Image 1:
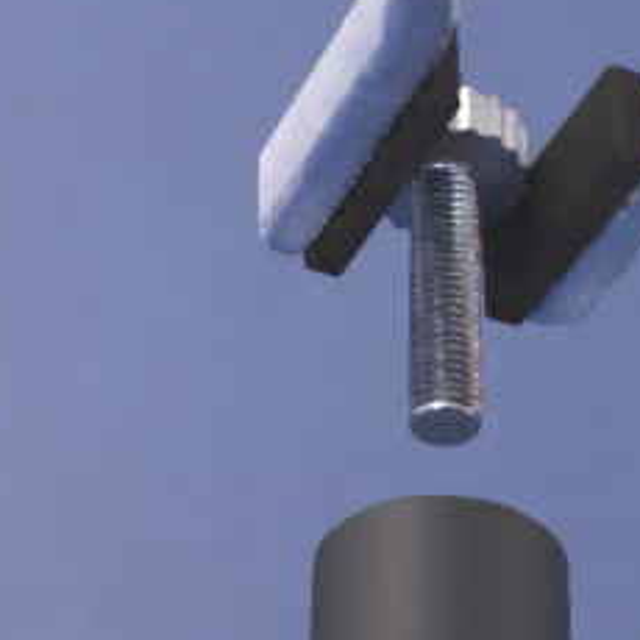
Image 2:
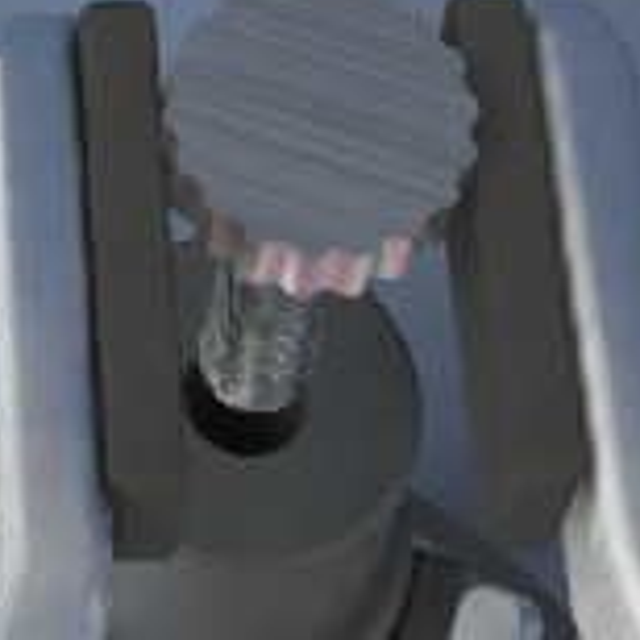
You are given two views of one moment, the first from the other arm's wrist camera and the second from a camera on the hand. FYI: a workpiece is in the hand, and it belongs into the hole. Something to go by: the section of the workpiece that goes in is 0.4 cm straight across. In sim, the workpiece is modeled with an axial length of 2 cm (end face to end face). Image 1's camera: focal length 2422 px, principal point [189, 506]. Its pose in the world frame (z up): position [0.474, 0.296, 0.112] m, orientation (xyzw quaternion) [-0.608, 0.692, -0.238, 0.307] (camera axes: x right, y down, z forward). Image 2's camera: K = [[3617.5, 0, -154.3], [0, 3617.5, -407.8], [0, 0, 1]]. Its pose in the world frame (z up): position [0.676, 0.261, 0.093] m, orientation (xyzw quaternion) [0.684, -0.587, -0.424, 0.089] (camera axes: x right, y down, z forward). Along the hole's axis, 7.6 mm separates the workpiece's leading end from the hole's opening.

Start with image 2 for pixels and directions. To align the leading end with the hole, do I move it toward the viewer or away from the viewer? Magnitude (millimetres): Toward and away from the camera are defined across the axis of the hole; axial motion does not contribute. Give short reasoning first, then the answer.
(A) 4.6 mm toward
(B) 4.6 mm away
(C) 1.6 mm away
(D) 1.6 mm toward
Image 2: leading end at [255, 360], hole at [245, 395]
Image 1: leading end at [444, 426], hole at [440, 562]
Let g be the gap along the axis, d the offset away from image 2's camera, and s the offset to the right in image 2
s ≈ 0.0 mm
In image 2 it looks 1.3 mm out along the axis: 0.37 g + 0.93 d = 1.3
In image 1 it looks 7.2 mm out along the axis: 0.84 g - 0.54 d - 0.07 s = 7.2
Solving: g = 7.5 mm, d = -1.6 mm
Final answer: C
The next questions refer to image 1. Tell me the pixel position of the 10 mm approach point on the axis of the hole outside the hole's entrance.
[440, 408]
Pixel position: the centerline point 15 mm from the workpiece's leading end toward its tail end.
[445, 214]
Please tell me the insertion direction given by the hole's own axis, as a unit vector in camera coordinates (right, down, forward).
[-0.06, 0.82, -0.56]
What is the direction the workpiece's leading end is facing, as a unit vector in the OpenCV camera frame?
[-0.06, 0.83, -0.56]
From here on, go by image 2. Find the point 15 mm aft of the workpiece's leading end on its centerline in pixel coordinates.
[302, 183]
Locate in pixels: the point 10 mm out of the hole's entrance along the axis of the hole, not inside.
[273, 291]
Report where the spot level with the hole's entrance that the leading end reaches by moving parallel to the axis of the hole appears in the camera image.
[234, 436]
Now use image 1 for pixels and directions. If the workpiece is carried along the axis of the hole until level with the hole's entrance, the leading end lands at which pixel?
[444, 545]
